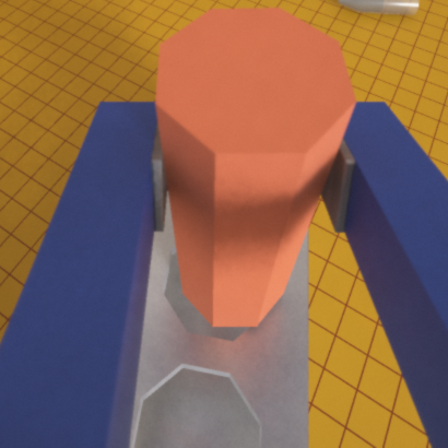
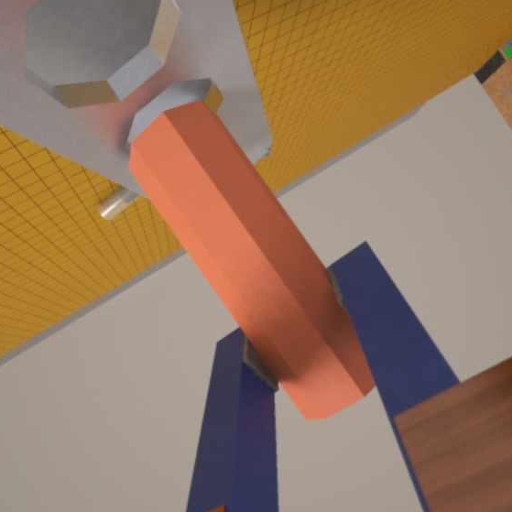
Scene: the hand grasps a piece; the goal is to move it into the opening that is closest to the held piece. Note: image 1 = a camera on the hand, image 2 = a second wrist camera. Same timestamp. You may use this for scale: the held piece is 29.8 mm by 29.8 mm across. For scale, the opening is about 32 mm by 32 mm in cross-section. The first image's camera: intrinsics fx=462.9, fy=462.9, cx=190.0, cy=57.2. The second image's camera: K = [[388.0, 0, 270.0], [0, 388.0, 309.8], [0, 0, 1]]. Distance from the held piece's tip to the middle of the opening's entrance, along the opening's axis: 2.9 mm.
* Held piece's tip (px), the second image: [173, 141]
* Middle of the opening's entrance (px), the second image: [176, 122]
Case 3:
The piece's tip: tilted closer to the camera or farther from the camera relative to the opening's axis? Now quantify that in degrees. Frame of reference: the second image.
0.6 deg farther
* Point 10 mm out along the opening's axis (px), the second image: [194, 150]
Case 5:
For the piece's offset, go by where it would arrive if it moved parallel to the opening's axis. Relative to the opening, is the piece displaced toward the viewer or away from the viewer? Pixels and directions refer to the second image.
Away from the viewer
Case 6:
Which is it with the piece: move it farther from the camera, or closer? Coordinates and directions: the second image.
Move it closer to the camera, 2 mm.
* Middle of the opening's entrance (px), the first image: [217, 278]
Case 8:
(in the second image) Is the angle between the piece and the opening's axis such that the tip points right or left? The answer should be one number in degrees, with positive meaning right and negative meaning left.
-0.8
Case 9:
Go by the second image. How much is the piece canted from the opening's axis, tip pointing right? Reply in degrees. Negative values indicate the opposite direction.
-0.8
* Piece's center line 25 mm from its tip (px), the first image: [235, 239]
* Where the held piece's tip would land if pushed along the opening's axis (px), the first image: [231, 274]
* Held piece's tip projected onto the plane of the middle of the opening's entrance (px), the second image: [167, 133]
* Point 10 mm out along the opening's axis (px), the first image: [218, 267]
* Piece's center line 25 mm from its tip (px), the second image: [219, 207]
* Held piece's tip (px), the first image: [231, 271]
